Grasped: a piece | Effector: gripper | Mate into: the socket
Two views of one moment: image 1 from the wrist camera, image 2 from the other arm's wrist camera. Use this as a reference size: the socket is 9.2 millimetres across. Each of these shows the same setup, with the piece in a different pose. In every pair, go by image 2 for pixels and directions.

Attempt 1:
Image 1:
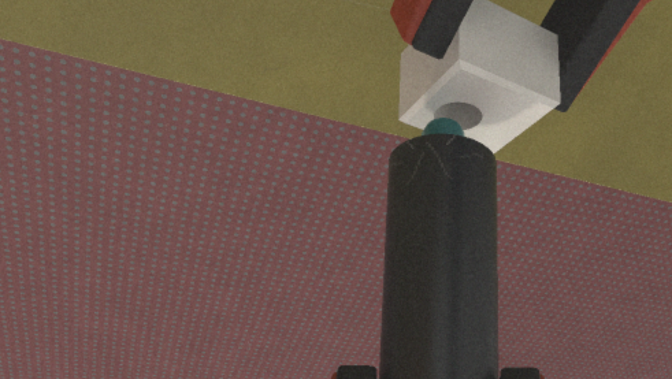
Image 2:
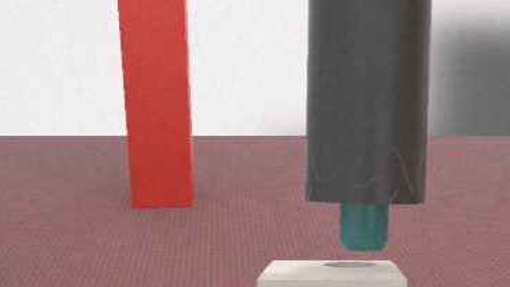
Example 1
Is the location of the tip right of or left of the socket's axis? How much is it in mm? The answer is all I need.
Right, 2.2 mm
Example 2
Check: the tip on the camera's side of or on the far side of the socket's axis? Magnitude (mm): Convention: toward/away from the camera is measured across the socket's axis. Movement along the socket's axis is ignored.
Far side, 1.6 mm
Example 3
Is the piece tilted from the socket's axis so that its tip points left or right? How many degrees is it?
Left, 1°
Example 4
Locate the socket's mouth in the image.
(350, 264)

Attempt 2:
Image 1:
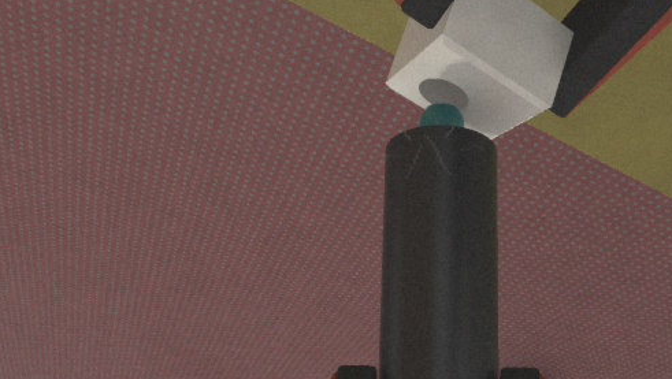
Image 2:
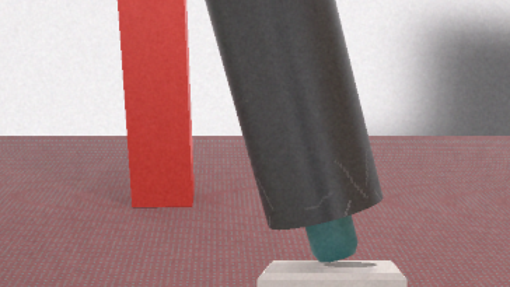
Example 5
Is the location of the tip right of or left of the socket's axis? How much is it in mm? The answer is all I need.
Left, 2.2 mm
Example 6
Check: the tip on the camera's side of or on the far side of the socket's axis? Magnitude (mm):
Far side, 3.5 mm
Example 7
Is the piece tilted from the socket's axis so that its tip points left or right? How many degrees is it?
Right, 14°
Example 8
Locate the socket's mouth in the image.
(350, 264)
